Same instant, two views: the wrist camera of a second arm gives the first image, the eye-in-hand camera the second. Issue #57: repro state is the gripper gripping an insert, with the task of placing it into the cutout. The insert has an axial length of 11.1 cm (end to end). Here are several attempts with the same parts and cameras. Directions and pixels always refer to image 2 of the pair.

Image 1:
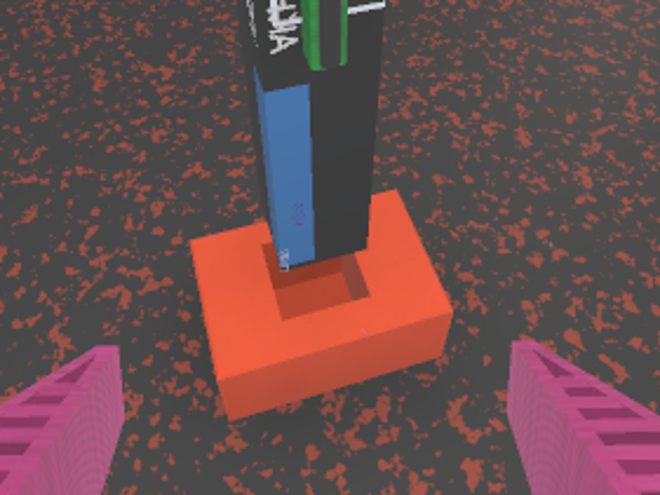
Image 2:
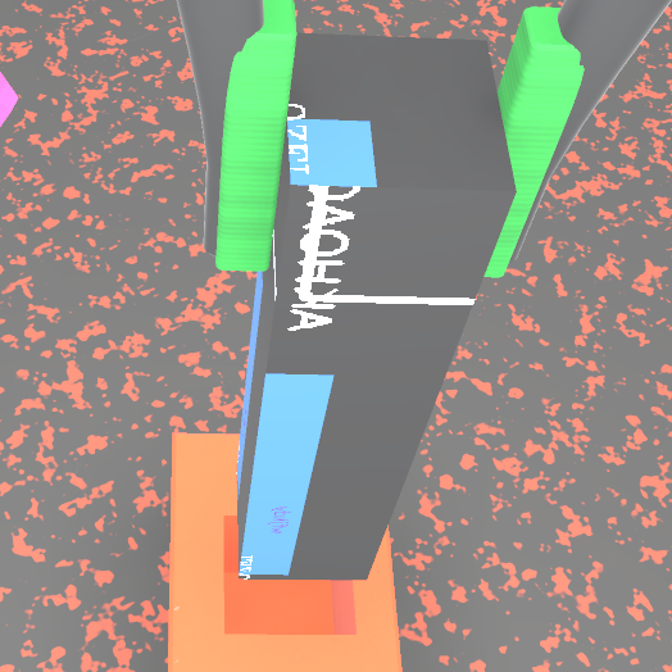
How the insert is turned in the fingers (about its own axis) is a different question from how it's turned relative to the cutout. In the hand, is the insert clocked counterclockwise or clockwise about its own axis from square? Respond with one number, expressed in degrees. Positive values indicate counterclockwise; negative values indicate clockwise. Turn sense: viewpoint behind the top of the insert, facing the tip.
0.0
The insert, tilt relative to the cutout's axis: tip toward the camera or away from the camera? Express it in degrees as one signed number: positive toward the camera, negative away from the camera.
0.0
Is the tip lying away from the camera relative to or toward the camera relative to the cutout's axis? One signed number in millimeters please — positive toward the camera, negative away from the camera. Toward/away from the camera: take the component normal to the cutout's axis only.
0
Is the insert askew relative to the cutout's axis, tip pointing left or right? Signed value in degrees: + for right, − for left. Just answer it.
0.0
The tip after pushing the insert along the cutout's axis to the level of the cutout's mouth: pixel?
(288, 573)

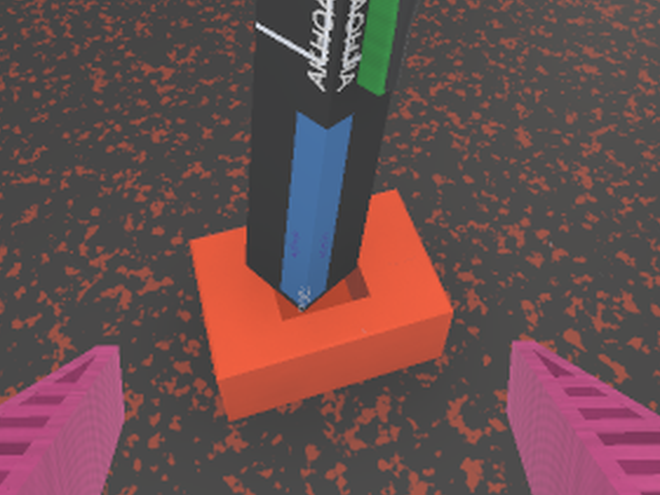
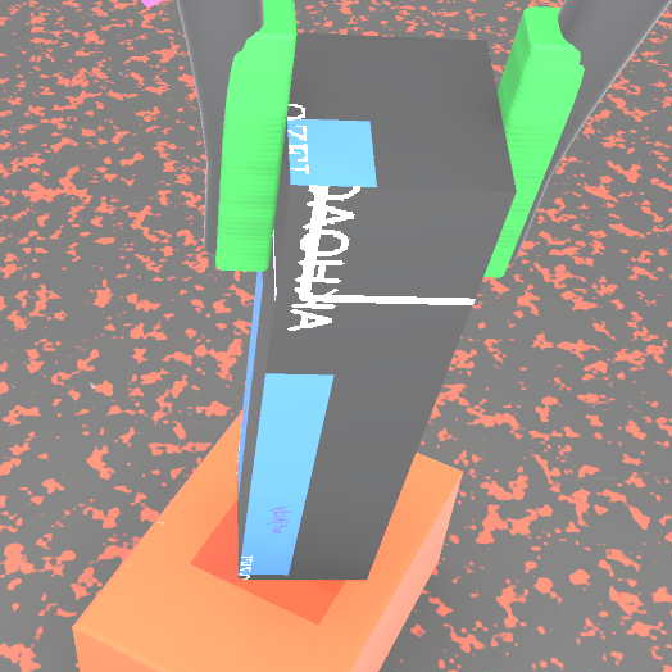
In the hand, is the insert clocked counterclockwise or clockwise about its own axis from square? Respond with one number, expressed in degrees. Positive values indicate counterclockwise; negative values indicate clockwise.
0.0
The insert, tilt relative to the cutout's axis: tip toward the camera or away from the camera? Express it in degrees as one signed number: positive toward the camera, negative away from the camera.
-10.6
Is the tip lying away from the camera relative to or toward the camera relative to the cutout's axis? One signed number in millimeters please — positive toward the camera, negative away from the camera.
-4
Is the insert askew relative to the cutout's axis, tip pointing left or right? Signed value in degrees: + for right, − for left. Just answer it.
-3.1
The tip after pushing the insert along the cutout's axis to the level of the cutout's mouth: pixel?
(299, 530)

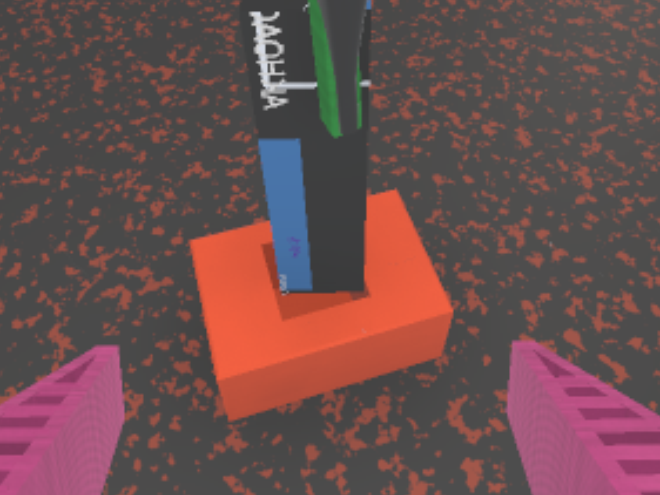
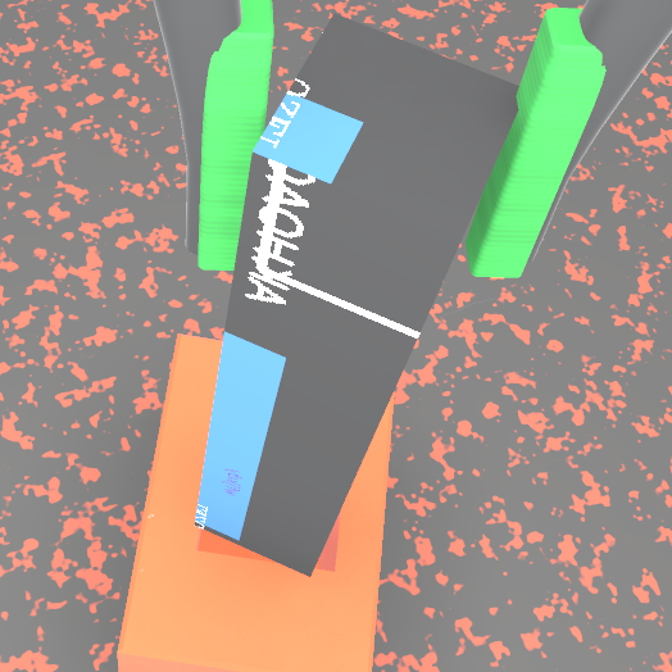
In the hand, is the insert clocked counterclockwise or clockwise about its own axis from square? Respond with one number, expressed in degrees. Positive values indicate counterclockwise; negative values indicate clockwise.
-24.5
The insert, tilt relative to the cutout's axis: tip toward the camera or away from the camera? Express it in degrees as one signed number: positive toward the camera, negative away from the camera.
1.2
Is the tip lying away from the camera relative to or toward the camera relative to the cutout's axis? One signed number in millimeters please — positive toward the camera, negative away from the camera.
3
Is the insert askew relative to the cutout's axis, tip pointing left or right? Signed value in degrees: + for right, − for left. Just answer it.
-0.8
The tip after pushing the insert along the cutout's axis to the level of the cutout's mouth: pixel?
(273, 510)

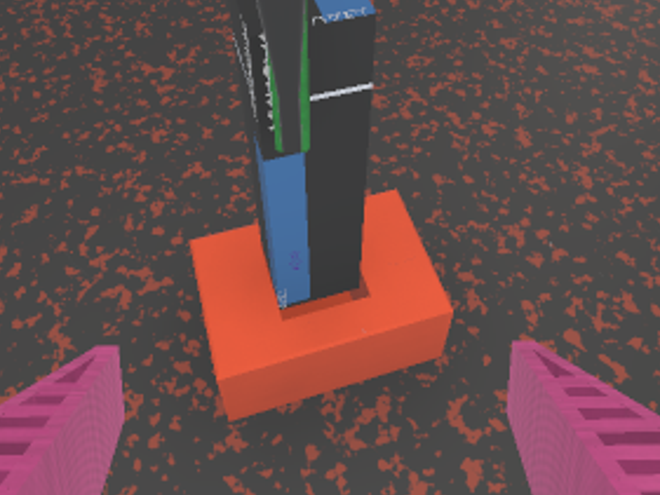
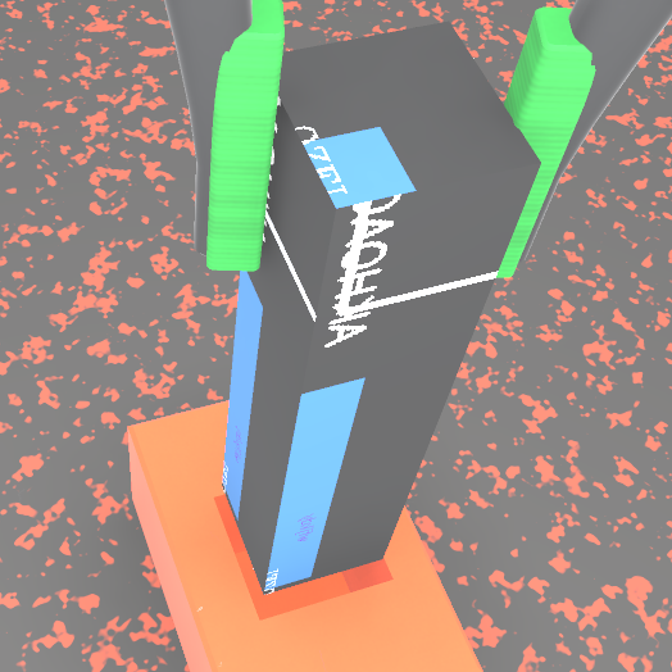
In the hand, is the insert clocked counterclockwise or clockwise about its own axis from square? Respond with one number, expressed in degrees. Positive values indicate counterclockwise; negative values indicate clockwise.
18.3
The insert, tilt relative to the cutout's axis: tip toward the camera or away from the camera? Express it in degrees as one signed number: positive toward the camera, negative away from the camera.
0.0
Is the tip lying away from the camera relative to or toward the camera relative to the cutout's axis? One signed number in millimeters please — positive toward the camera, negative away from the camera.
-1
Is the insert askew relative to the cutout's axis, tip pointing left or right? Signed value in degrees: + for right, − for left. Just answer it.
0.0
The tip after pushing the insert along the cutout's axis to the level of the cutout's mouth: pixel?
(299, 530)

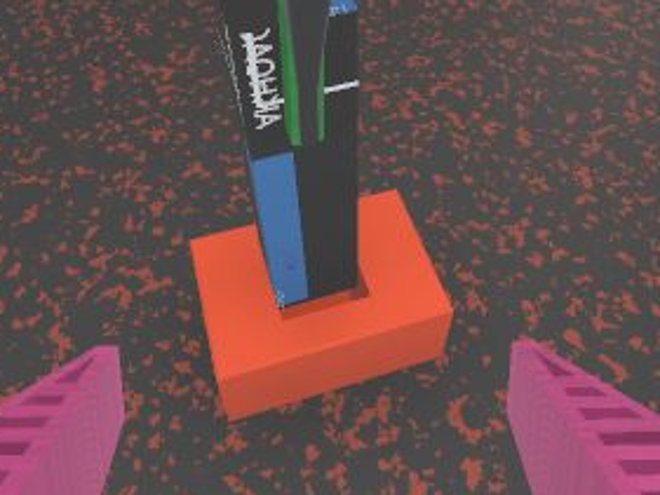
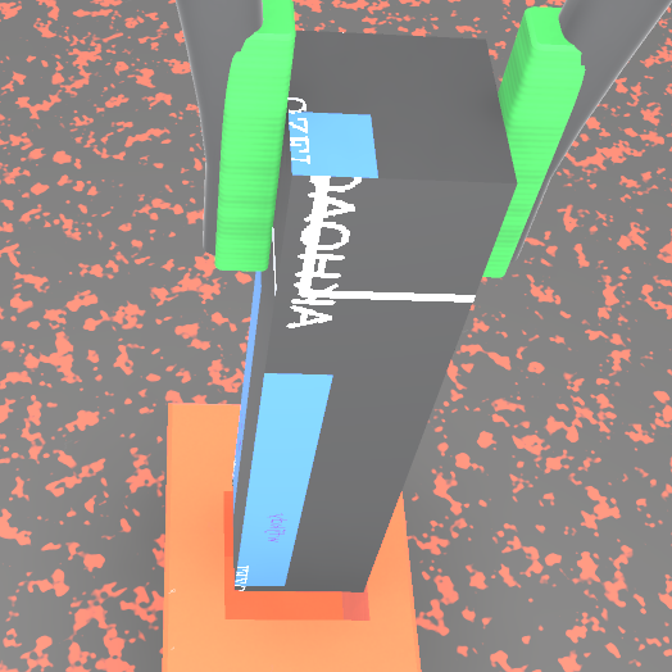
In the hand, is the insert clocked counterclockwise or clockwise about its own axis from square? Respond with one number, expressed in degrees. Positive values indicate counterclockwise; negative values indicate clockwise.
0.0
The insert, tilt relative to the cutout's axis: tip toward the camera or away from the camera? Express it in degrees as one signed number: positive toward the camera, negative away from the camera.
1.6
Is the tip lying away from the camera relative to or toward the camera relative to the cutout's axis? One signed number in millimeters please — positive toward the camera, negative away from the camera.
-2
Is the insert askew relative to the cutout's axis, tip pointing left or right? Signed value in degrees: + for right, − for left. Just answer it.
-0.1
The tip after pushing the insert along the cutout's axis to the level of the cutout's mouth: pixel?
(293, 544)
